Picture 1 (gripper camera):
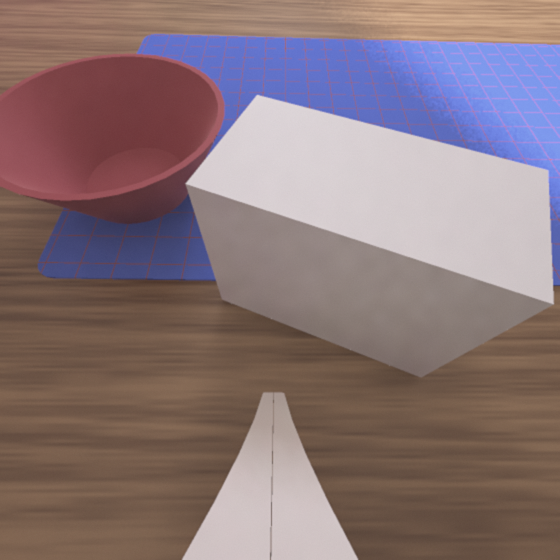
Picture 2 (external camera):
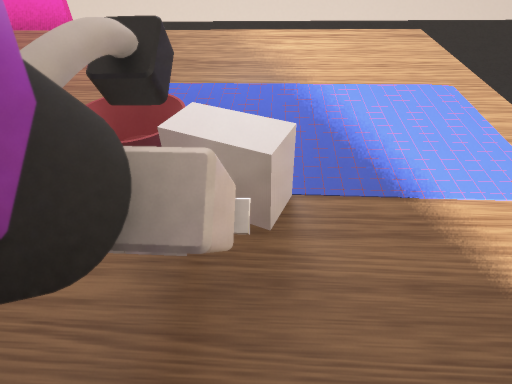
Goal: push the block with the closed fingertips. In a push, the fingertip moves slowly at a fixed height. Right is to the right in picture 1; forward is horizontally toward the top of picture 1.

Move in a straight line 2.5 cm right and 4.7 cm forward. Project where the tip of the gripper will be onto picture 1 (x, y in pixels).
[328, 293]

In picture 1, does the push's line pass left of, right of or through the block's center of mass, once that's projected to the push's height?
Through it

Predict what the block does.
It slides along with almost no turn.
